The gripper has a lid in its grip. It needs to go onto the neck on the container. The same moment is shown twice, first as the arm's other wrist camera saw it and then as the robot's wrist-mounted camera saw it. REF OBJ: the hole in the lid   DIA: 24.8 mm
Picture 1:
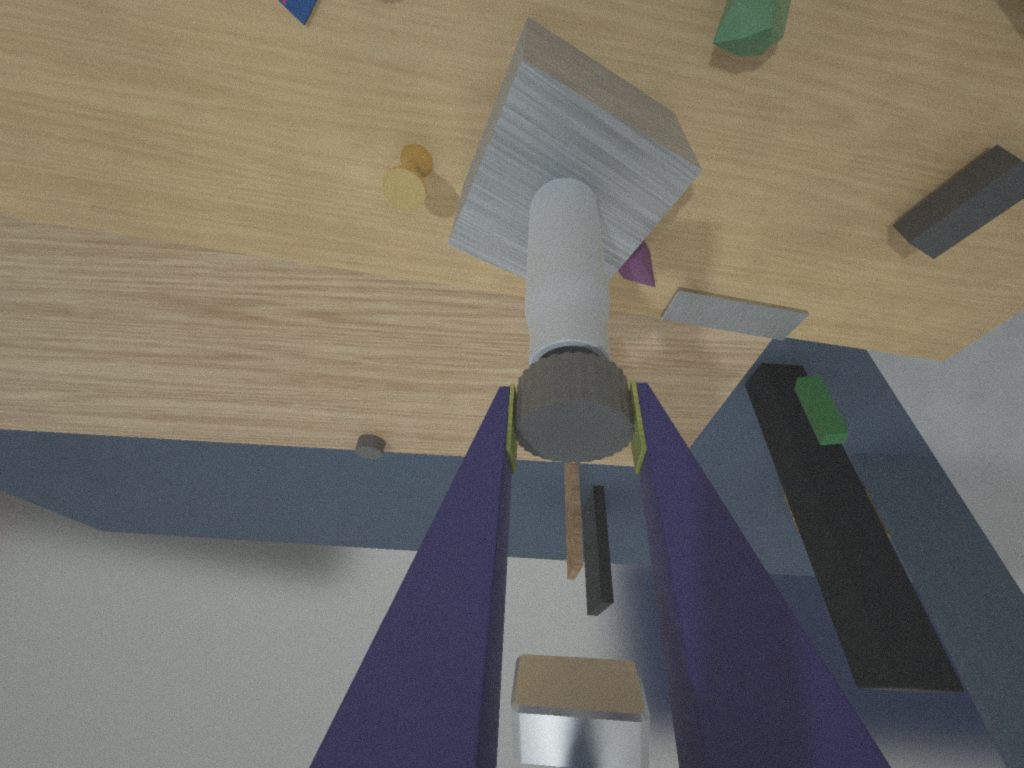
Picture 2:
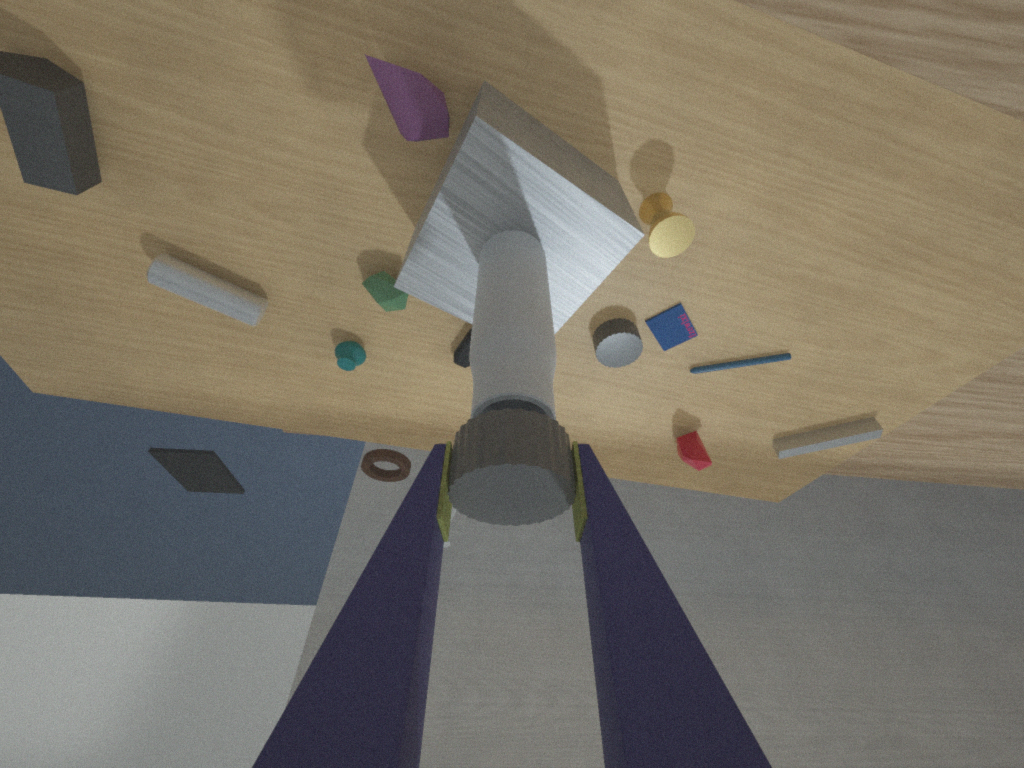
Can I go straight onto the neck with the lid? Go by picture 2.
Yes. It's lined up and straight, so push it straight on.
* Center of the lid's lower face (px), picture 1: x=571, y=388
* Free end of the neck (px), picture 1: x=569, y=368
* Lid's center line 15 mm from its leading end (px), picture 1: x=573, y=435
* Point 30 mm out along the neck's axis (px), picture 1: x=573, y=461
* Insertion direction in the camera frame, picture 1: [0.06, -0.79, 0.61]
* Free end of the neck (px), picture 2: x=513, y=422
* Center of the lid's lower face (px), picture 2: x=511, y=445
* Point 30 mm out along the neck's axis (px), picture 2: x=513, y=527
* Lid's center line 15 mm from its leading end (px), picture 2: x=511, y=497
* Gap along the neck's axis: 7.6 mm
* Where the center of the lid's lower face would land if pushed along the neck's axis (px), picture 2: x=511, y=422
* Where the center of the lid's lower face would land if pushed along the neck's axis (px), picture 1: x=570, y=368

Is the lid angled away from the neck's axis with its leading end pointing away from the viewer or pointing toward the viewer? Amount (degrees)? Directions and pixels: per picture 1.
0°

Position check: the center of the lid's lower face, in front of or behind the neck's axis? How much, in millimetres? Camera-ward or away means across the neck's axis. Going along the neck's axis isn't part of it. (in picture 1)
In front, 0.2 mm

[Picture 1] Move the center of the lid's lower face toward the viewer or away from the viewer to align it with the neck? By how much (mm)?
Away, 0.2 mm
